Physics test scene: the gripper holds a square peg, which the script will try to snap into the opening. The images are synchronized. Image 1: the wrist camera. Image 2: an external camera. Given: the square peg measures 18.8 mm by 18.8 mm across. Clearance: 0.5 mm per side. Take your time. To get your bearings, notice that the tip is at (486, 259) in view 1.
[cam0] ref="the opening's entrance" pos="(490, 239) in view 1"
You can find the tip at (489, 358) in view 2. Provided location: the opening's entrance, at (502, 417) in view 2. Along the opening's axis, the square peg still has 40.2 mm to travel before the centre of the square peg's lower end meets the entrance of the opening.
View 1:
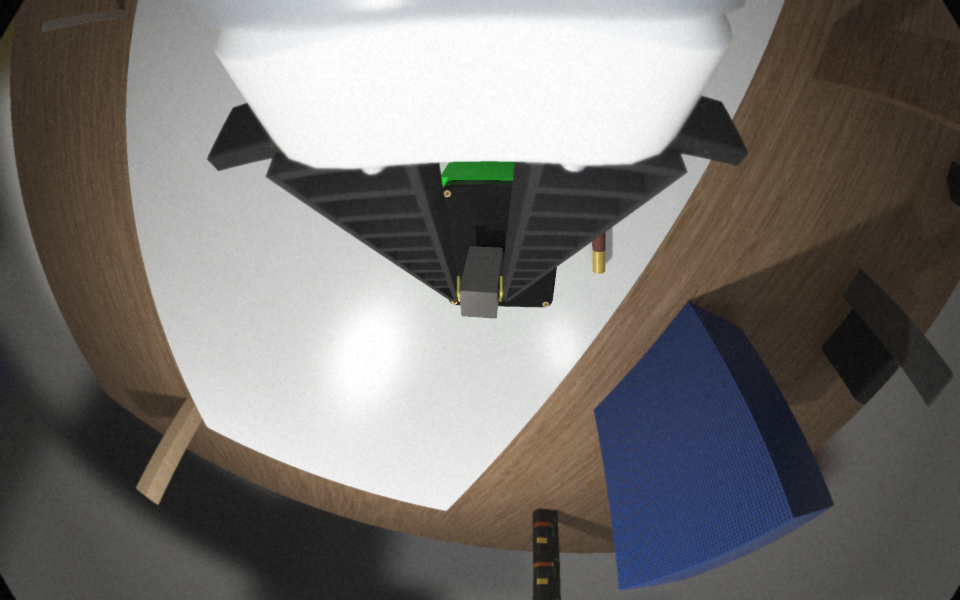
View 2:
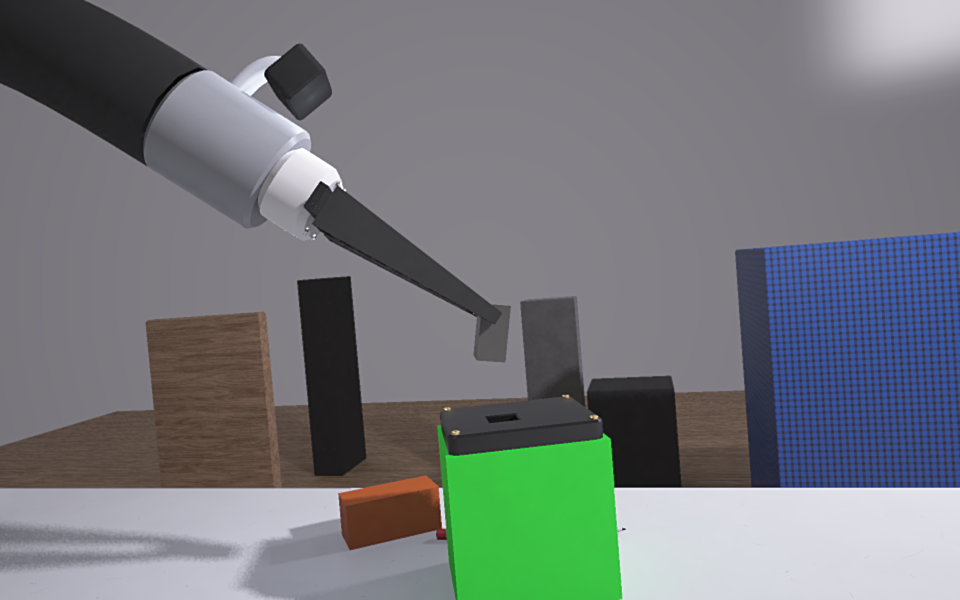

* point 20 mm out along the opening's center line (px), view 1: (489, 253)
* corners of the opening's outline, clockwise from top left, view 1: (476, 226), (505, 226), (504, 252), (476, 251)
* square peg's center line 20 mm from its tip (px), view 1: (482, 282)
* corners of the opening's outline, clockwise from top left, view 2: (486, 416), (514, 413), (520, 419), (490, 422)
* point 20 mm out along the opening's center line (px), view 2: (500, 388)
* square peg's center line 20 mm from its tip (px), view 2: (491, 328)
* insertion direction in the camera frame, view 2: [0.08, 1.00, 0.03]
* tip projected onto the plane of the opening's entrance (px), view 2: (494, 419)
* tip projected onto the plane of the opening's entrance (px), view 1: (489, 231)

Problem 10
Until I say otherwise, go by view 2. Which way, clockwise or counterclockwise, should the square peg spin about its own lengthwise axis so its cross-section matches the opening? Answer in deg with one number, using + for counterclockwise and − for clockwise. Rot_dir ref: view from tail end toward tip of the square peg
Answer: 0

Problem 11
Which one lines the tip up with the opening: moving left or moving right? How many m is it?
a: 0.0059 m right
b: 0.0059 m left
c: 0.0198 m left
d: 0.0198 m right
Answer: a

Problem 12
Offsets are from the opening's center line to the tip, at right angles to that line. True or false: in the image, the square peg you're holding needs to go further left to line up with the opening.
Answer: False

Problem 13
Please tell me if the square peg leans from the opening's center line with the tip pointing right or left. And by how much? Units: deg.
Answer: 10° left

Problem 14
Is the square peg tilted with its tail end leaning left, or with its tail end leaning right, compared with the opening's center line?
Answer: right

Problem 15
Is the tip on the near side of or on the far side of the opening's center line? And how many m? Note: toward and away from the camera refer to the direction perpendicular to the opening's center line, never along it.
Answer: 0.0020 m to the near side

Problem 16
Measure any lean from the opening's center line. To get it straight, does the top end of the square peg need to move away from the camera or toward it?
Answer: Away

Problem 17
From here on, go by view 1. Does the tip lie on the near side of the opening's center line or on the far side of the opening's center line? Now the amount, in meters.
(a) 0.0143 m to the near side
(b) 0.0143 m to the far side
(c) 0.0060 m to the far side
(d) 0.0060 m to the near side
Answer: d

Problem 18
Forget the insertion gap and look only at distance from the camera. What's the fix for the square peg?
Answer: Move it away from the camera.
